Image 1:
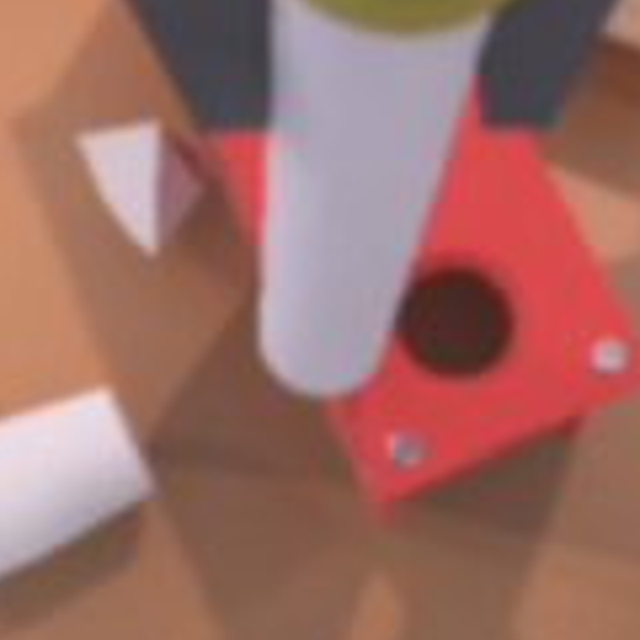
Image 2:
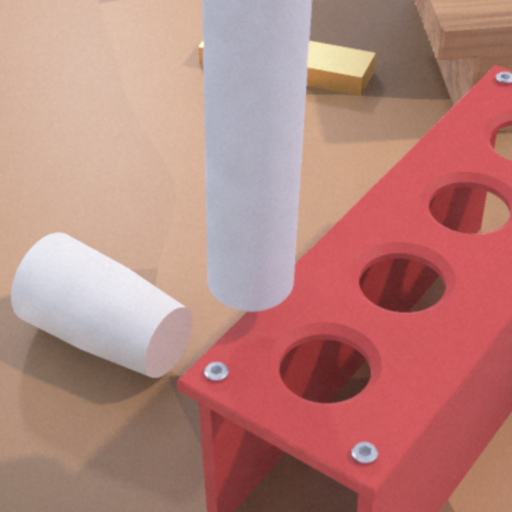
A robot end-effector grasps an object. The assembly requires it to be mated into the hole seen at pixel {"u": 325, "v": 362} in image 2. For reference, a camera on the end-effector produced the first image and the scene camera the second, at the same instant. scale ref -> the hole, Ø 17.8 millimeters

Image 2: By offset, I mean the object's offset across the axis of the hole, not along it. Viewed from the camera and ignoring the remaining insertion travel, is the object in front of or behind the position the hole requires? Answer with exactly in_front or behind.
behind
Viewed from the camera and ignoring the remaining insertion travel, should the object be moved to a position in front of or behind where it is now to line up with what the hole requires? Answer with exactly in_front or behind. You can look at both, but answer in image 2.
in_front
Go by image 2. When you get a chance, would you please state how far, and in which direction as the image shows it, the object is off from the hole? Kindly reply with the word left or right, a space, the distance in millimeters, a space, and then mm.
left 14.6 mm
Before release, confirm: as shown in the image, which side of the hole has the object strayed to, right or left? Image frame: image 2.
Left
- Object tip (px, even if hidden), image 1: (321, 338)
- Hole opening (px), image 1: (455, 318)
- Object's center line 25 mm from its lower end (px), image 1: (331, 282)
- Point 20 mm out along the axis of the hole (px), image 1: (466, 274)
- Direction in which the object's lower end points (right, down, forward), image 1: [-0.10, 0.34, 0.94]
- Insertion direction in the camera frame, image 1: [-0.03, 0.34, 0.94]
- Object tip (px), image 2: (250, 282)
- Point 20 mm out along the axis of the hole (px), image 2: (328, 287)
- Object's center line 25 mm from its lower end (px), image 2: (252, 188)
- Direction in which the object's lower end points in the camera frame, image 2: [0.02, 0.68, 0.73]
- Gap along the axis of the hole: 7.8 mm
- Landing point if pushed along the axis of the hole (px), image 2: (251, 310)
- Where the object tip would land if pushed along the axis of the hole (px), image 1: (322, 353)
